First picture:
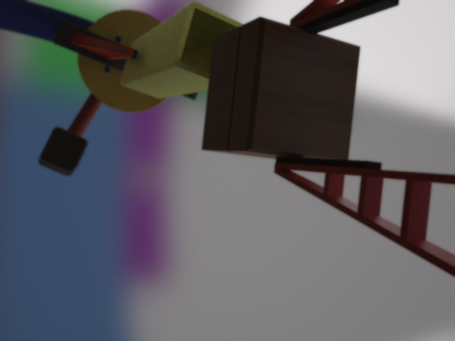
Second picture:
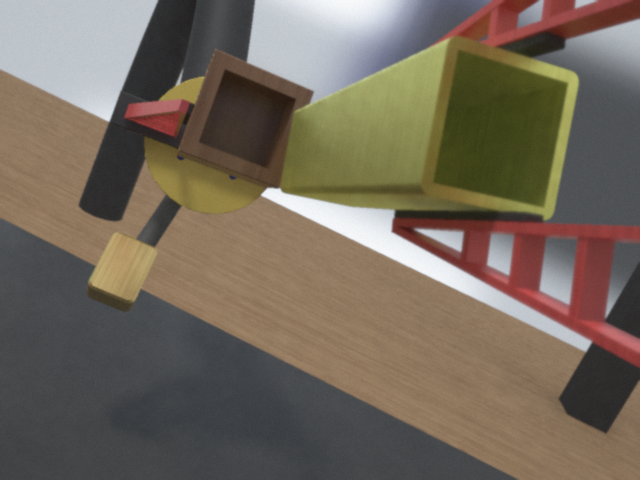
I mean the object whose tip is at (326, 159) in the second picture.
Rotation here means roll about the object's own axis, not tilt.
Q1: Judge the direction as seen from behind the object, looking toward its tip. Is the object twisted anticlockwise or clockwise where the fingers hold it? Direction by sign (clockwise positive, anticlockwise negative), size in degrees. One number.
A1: 3
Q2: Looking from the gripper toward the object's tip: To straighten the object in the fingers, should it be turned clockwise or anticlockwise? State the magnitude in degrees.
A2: 3° anticlockwise
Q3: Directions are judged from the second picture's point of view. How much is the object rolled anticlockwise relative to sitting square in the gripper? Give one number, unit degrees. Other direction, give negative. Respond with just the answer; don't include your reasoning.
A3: -3
